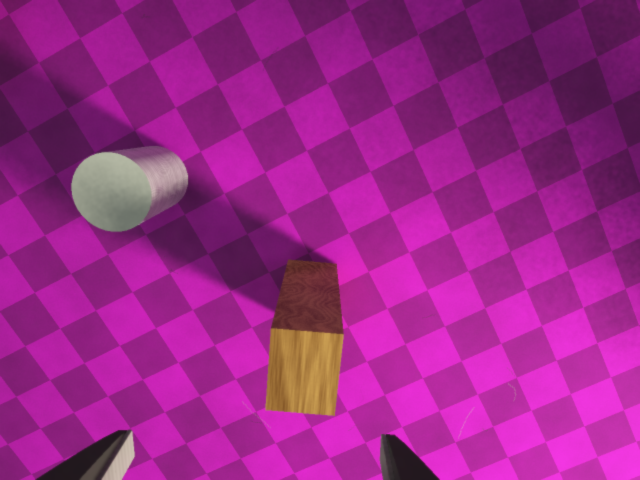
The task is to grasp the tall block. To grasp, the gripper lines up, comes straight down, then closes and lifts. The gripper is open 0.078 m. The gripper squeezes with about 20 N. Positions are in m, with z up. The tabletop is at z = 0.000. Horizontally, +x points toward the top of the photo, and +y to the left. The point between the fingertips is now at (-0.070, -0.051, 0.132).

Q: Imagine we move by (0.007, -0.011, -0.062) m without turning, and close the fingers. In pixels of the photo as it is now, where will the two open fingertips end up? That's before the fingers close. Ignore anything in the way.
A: (213, 335) and (388, 338)

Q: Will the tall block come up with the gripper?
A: Yes

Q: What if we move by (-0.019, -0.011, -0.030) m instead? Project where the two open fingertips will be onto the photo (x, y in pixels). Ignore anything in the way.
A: (197, 431) and (396, 435)

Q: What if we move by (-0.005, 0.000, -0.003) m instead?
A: (139, 448) and (378, 452)
